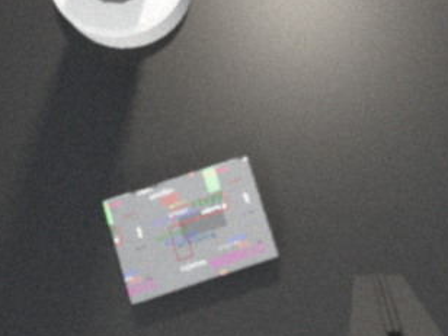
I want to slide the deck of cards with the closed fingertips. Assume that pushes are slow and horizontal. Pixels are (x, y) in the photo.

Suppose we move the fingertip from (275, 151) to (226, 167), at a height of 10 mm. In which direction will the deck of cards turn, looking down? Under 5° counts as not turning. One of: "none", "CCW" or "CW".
CCW
